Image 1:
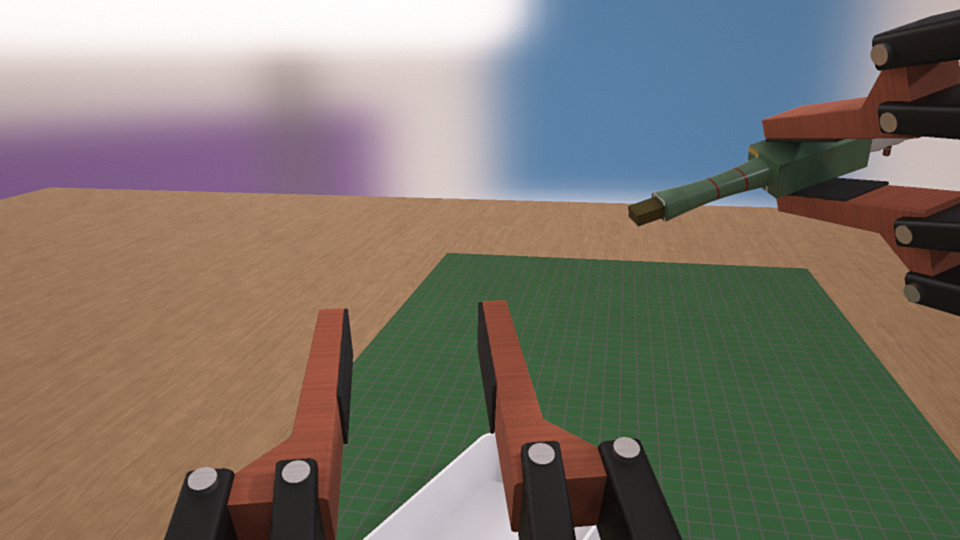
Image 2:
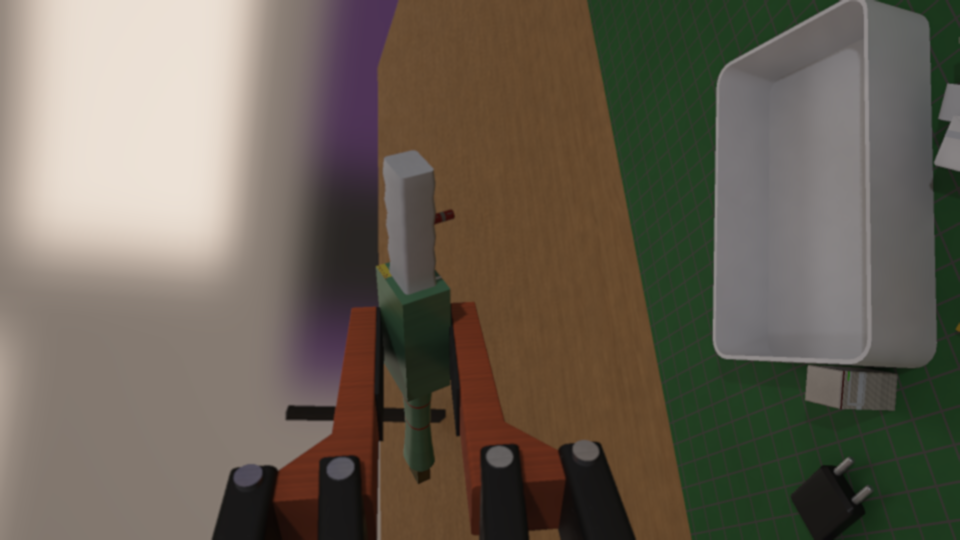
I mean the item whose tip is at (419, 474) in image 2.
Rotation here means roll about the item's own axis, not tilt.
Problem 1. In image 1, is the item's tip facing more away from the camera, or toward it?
Toward
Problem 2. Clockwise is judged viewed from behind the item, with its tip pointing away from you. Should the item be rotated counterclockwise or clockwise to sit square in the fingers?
Clockwise
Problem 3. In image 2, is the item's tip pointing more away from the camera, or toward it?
Away
